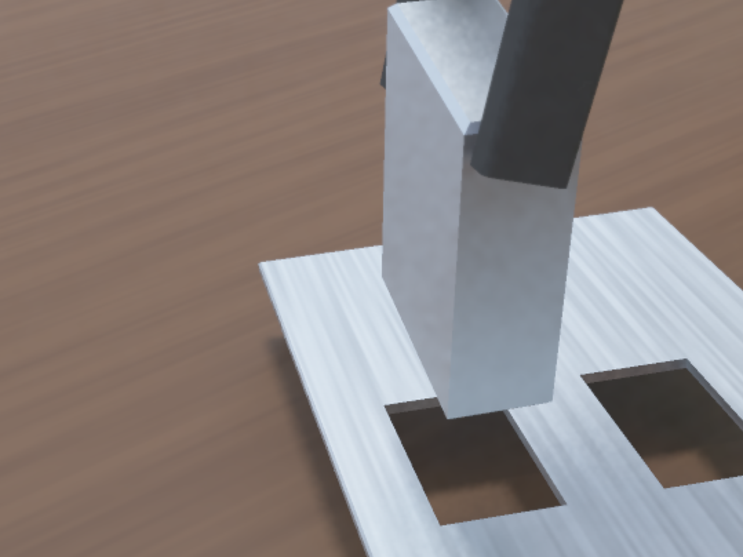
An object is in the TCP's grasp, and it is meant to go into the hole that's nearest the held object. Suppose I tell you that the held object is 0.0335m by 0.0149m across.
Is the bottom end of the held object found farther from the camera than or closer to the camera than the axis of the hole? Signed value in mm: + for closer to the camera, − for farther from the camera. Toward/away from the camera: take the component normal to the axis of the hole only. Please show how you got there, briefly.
Bottom at (462, 341), hole at (469, 451)
Gap along the axis ≈ 18.3 mm
Pushed straight in, it lands at (466, 452)
Its miss has a component of 0.3 px closer to the camera
Scale that way ≈ 3.37 px/mm
Offset = 0.3 / 3.37 = 0.1 mm
So: 0.1

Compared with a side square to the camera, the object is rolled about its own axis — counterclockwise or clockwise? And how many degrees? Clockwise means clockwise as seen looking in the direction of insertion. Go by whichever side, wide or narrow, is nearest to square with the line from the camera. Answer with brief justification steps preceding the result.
Across its bottom, its midline runs from (419, 348) to (504, 334)
Square to the camera, that would run from (417, 338) to (507, 344)
So it's rolled about 20° counterclockwise
So: 20 deg counterclockwise

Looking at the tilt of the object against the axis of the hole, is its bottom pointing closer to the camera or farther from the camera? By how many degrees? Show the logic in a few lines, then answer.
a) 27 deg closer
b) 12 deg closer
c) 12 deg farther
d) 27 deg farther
If it were straight, the object would be seen about 64° from end-on
It's seen about 52° from end-on
Its rear end leans 64 - 52 = 12° closer to the camera, so its bottom points farther from the camera
So: c

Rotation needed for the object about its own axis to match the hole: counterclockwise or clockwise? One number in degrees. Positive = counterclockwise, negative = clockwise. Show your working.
Across its bottom, its midline runs from (419, 348) to (504, 334)
Matched to the hole, that would run from (418, 346) to (505, 336)
So it's rolled about 3° counterclockwise
So: -3

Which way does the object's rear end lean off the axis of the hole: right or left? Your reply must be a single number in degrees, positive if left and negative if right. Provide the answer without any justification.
-5

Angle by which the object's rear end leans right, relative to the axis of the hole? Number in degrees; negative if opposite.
5

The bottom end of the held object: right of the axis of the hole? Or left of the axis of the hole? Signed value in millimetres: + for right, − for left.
-0.4

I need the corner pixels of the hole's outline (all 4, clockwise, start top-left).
(383, 405), (494, 387), (567, 504), (440, 526)

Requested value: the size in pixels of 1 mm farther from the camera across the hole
3.4

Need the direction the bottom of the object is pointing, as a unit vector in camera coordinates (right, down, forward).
[0.00, 0.77, 0.64]

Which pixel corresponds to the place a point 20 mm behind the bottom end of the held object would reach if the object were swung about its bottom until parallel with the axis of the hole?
(456, 210)
